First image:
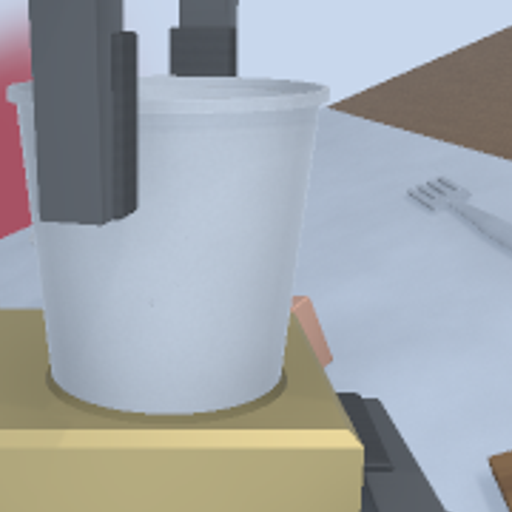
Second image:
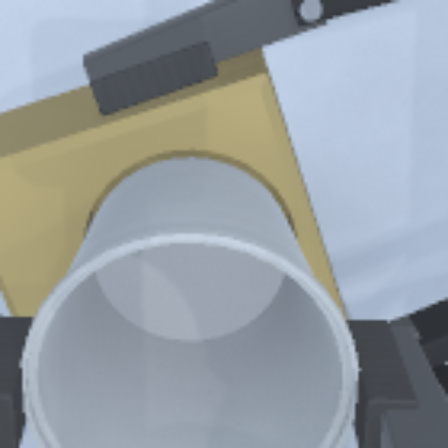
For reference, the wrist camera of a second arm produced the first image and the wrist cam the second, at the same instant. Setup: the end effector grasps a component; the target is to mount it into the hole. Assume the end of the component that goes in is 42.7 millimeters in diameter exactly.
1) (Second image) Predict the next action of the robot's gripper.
It's lined up and straight, so push it straight in.
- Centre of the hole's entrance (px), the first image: (165, 373)
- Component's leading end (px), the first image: (165, 367)
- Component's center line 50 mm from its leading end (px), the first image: (167, 97)
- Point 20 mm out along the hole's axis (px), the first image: (166, 270)
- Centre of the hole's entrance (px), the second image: (189, 250)
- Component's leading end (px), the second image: (189, 253)
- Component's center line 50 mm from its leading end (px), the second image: (189, 382)
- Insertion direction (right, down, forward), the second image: [0.03, -0.34, 0.94]
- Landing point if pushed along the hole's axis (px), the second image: (189, 250)
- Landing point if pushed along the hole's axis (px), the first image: (165, 373)
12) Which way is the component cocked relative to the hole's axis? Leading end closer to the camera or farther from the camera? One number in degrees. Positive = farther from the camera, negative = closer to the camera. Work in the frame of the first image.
0
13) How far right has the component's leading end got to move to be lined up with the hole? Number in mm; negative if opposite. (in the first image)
0.0
